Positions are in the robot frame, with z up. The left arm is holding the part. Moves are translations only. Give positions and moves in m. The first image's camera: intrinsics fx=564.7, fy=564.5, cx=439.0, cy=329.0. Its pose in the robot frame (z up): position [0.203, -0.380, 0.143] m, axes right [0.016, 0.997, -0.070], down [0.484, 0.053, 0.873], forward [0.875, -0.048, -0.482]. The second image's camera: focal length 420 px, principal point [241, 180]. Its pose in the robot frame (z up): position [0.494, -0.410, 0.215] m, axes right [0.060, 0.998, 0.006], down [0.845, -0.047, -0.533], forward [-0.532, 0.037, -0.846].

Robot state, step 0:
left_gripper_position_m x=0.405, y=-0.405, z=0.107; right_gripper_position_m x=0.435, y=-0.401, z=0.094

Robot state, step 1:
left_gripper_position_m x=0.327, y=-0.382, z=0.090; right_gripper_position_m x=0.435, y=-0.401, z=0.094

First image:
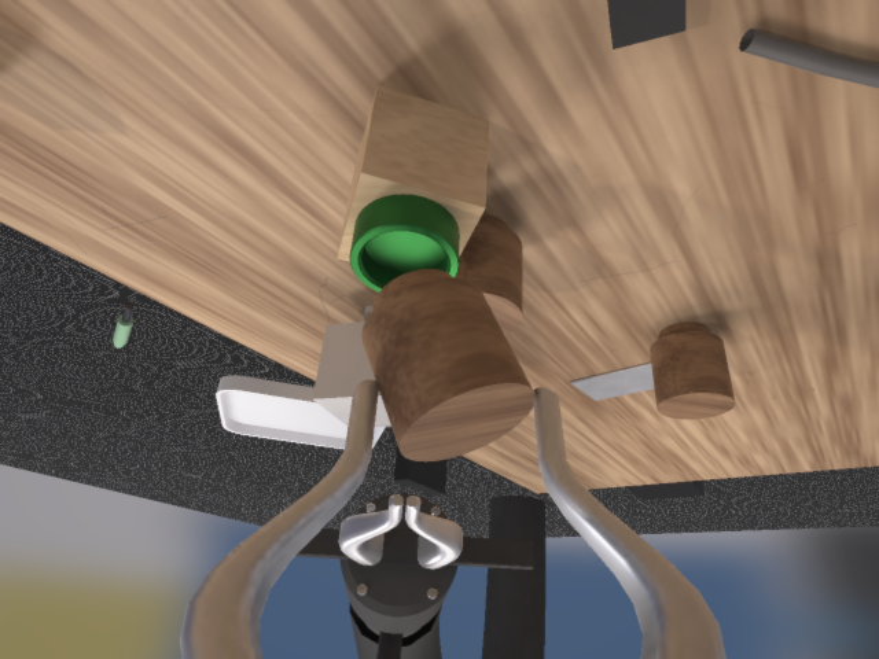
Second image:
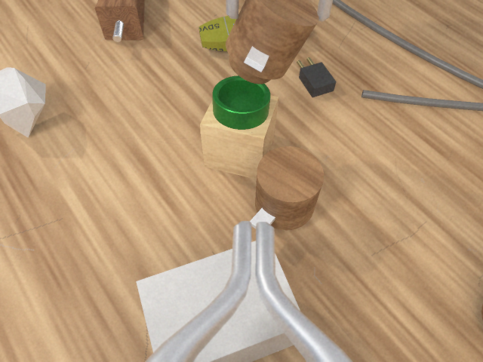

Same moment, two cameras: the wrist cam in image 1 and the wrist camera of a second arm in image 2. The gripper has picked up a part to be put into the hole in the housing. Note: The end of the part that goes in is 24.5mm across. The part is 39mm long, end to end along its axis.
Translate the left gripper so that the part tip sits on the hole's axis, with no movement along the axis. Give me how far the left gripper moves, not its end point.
x=0.002, y=-0.004, z=0.000
